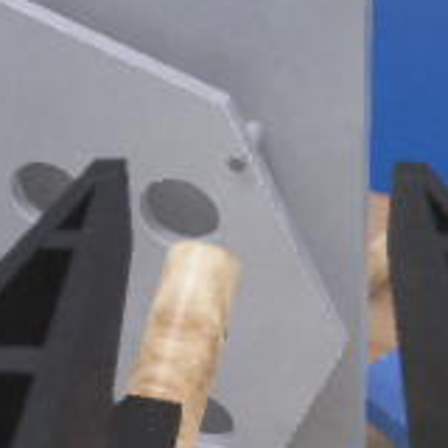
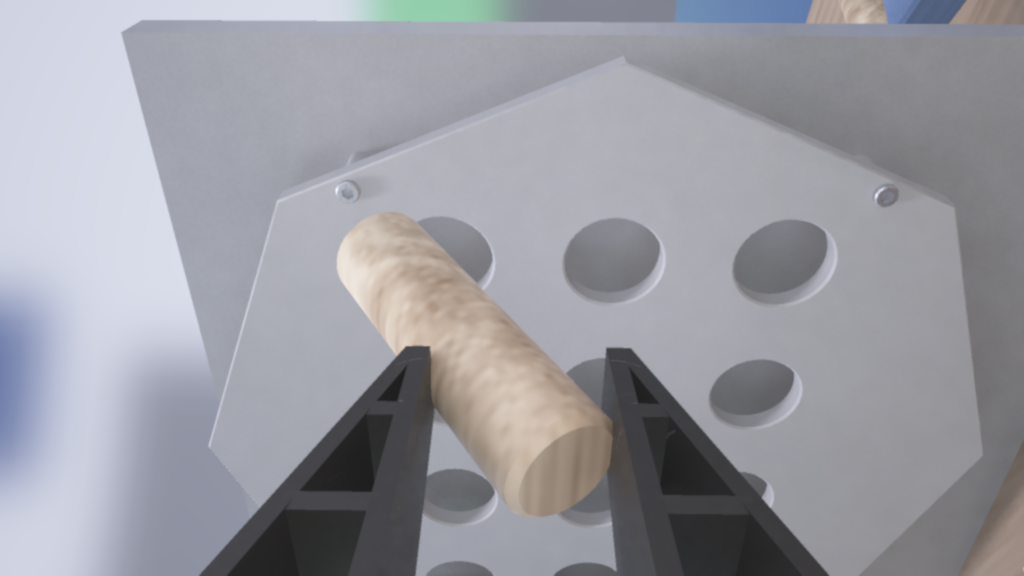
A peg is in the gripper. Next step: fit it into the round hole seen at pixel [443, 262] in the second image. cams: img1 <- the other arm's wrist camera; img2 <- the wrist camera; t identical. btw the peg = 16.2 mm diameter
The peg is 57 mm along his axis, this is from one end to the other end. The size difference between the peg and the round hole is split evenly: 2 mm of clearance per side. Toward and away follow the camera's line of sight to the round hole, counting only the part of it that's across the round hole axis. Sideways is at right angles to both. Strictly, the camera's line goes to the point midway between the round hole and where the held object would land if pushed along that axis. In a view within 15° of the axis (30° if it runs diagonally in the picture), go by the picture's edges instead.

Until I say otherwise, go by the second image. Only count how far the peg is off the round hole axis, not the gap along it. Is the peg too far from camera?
No
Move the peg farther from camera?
Yes
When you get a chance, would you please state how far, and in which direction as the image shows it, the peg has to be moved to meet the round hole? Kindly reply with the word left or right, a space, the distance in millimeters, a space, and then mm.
right 12.0 mm
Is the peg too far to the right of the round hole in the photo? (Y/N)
N
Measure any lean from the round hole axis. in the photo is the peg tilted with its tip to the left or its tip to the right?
left
